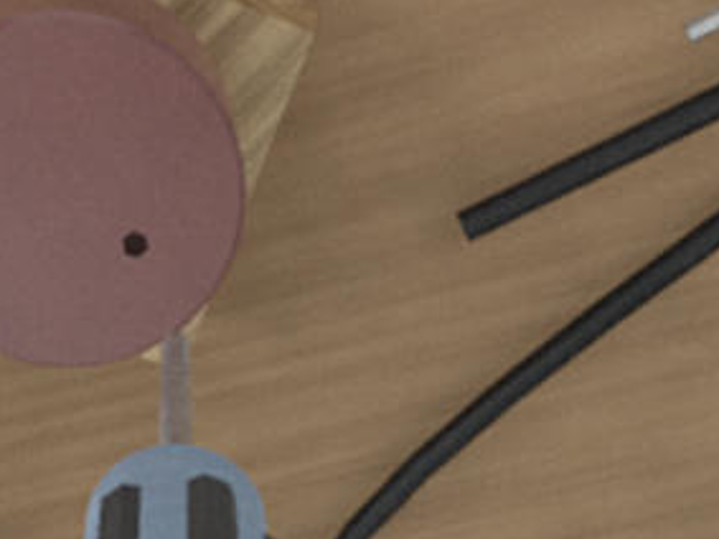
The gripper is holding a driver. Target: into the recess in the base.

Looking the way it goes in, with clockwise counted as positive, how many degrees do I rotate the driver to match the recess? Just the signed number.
+20

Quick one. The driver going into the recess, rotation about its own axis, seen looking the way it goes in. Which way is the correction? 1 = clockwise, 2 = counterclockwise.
1

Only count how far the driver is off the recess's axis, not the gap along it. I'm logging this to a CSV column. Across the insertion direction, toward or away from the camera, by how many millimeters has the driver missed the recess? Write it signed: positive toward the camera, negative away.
-2

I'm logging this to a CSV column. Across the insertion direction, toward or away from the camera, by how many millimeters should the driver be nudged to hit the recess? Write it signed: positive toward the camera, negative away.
2

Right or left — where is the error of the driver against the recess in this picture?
Right

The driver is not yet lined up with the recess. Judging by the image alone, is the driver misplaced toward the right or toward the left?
Toward the right
